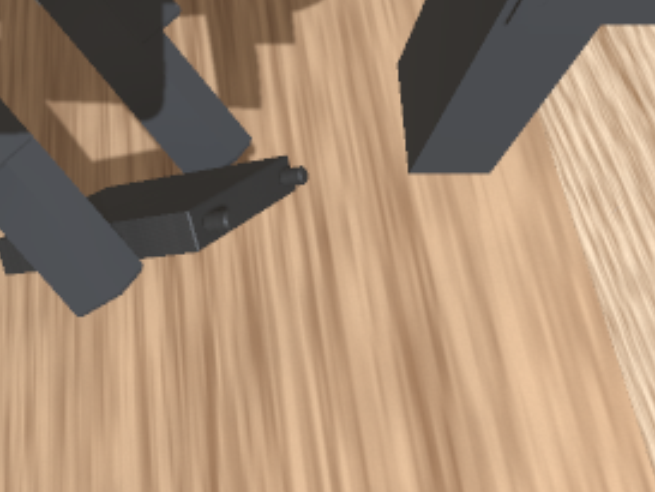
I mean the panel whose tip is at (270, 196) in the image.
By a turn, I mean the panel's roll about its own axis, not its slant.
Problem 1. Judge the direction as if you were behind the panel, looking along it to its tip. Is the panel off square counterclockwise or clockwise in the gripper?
Counterclockwise
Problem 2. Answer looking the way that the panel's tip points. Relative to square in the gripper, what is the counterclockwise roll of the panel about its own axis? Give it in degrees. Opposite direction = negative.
15
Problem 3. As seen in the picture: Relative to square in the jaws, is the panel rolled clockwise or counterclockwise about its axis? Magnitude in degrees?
Clockwise, 15°
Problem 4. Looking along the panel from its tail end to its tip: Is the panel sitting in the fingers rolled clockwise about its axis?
No
